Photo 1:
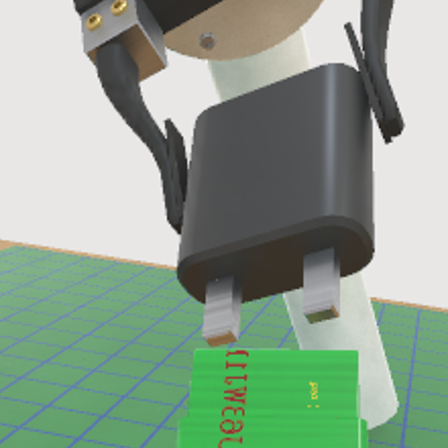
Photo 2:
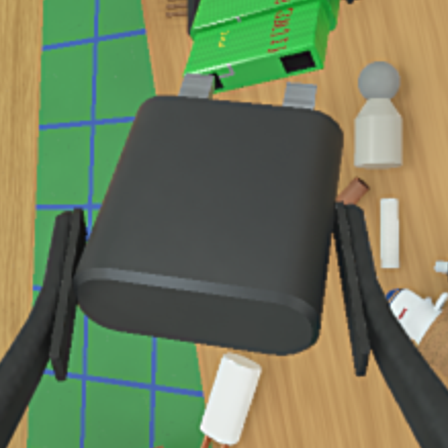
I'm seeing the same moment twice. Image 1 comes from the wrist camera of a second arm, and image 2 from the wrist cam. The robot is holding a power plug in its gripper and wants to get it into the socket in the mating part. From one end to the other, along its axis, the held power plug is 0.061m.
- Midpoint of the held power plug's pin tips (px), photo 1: x=269, y=328
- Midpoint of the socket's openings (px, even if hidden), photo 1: x=276, y=359
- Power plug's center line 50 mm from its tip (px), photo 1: x=279, y=148
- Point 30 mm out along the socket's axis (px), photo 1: x=281, y=242
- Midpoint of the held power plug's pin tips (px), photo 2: x=250, y=84
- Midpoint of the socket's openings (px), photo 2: x=251, y=73
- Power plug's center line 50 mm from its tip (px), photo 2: x=205, y=265
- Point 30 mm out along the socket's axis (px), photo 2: x=228, y=167
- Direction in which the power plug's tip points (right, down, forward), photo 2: [0.21, -0.74, 0.64]
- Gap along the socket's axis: 6.3 mm
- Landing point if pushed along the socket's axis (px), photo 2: x=255, y=66
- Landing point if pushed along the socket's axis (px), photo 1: x=267, y=355
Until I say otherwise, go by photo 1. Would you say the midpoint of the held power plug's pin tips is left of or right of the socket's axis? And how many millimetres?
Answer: Left, 1.7 mm
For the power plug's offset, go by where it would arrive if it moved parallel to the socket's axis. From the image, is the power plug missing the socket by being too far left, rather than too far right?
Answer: Yes
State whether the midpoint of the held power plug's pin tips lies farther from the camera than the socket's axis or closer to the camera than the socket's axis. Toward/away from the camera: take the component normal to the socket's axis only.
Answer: Closer
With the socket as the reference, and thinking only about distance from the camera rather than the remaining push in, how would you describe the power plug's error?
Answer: Closer to the camera than the target
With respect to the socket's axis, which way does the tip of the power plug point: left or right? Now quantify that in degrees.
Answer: 0 deg
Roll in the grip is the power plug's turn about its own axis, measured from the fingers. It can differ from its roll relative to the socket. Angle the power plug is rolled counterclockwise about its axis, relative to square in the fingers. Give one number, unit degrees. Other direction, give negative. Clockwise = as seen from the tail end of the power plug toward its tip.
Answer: 0
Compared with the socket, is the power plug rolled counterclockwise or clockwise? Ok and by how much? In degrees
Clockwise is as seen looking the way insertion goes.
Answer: Clockwise, 22 deg
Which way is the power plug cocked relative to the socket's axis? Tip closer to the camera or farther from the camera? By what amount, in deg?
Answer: 0 deg
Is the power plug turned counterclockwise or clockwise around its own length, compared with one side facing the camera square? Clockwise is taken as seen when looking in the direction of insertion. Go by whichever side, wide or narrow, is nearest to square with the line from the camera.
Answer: Clockwise
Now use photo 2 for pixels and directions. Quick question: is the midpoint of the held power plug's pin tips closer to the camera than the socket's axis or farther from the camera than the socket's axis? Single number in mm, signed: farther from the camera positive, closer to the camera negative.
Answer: -2.1
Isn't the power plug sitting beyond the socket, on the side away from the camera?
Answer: No
